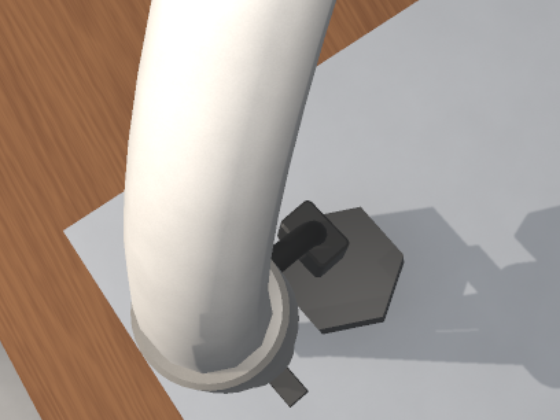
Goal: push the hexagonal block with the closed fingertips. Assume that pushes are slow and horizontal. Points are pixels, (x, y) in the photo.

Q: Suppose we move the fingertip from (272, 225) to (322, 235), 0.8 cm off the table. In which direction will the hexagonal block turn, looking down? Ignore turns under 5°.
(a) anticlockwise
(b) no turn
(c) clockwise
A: c
